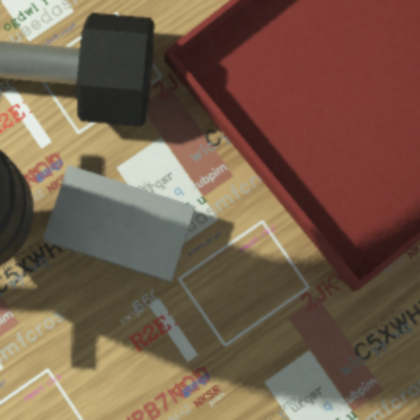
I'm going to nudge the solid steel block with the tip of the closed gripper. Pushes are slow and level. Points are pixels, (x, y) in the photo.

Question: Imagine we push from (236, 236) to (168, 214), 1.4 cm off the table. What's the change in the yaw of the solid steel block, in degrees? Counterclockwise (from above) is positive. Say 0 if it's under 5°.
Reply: 14
